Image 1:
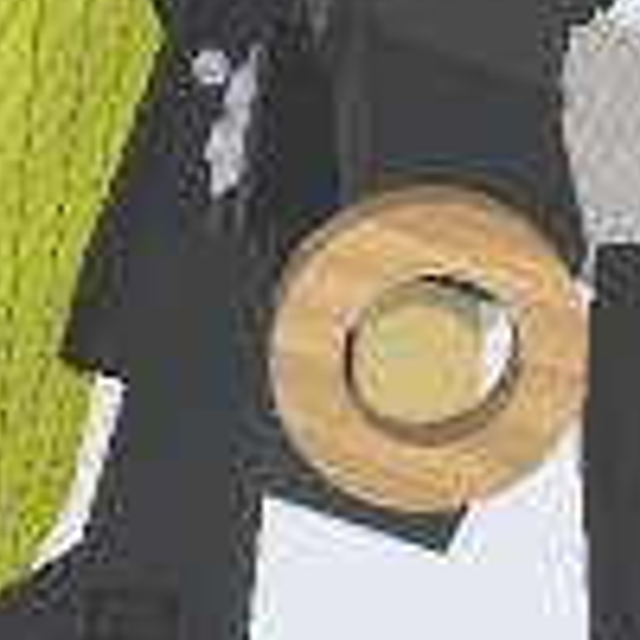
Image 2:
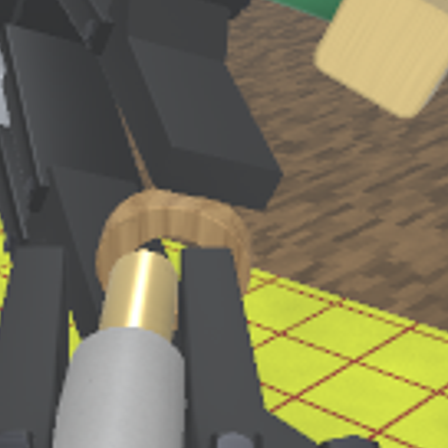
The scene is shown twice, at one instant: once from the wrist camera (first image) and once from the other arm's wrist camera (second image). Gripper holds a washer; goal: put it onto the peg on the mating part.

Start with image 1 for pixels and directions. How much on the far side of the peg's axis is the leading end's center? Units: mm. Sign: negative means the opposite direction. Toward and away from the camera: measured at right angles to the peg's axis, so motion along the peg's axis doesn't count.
-5
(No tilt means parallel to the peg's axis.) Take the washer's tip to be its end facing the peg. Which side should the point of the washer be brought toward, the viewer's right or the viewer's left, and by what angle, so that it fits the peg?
The viewer's right, 7.2°
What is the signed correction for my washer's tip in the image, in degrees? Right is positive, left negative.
7.2°
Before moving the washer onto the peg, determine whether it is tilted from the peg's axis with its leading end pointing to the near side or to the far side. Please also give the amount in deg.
0.0 degrees
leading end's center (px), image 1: [423, 338]
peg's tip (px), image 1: [418, 367]
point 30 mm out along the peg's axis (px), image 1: [413, 493]
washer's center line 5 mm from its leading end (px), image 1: [430, 356]
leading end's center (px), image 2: [172, 271]
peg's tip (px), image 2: [144, 280]
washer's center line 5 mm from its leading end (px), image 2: [175, 255]
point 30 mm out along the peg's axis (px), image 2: [157, 201]
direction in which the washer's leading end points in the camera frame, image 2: [-0.16, 0.65, -0.74]
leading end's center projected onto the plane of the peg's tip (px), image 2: [170, 288]
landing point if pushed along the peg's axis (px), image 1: [424, 318]
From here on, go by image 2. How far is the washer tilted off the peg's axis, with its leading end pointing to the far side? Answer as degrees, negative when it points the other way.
7.0
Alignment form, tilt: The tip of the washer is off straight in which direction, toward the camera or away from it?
The tip is off straight by 7.0° away from the camera.
